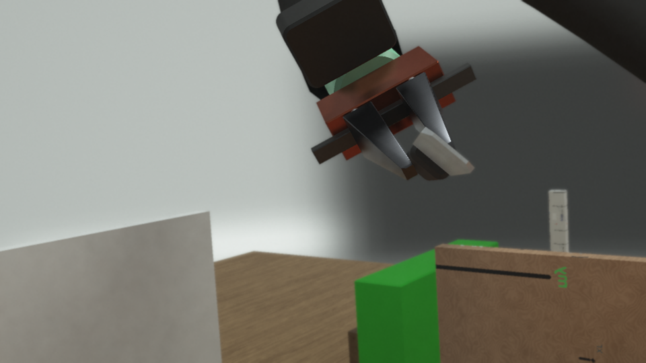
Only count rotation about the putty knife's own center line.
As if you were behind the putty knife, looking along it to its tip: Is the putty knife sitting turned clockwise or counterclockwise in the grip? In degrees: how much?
21.3 degrees clockwise
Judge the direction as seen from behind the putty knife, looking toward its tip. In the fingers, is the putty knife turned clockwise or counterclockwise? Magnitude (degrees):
21.3 degrees clockwise
